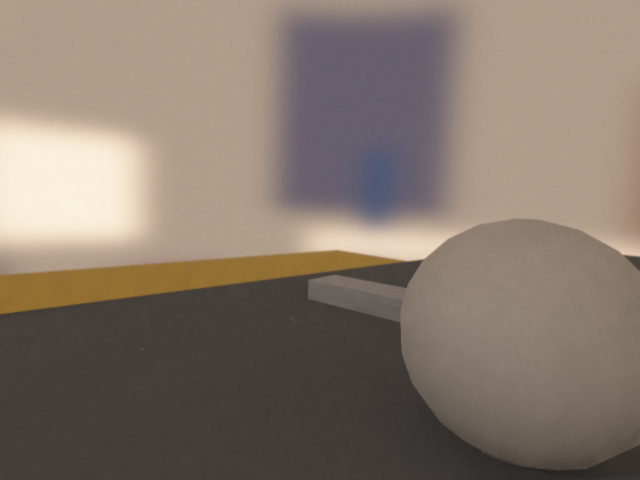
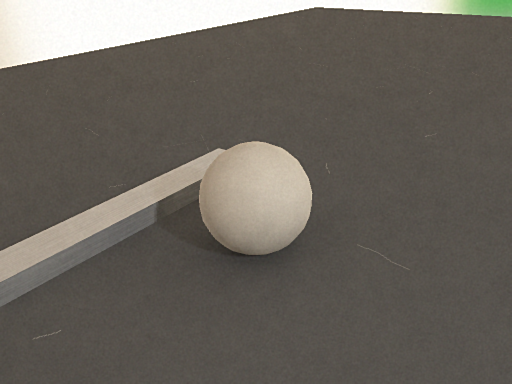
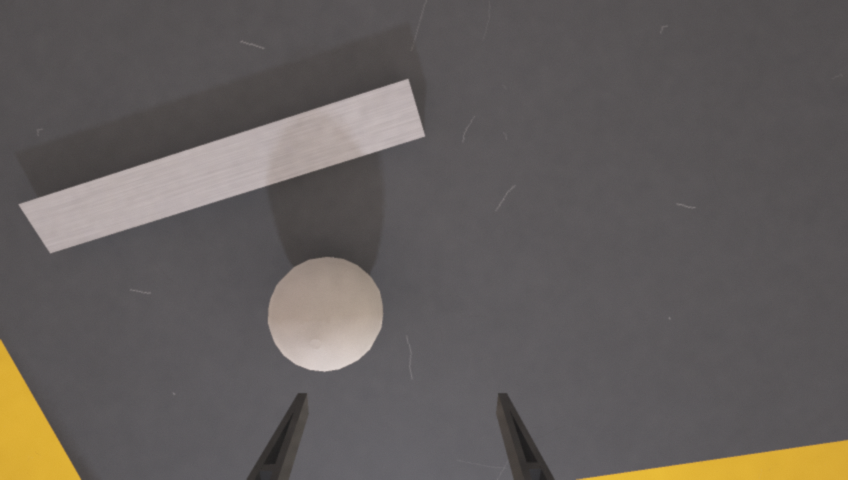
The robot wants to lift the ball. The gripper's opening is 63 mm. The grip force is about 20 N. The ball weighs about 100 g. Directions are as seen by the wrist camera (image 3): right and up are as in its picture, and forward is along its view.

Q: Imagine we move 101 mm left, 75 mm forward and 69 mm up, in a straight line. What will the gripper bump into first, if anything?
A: Nothing

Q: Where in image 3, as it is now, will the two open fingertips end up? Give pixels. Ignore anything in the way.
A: (150, 210) and (276, 212)

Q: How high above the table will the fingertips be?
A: 56 mm

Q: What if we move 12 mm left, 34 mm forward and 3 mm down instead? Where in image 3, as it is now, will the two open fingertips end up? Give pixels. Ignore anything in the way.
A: (300, 379) and (453, 379)

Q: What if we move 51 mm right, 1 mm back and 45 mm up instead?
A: (461, 267) and (649, 270)

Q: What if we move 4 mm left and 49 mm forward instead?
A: (329, 361) and (470, 361)

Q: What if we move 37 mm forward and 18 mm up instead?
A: (332, 325) and (482, 326)
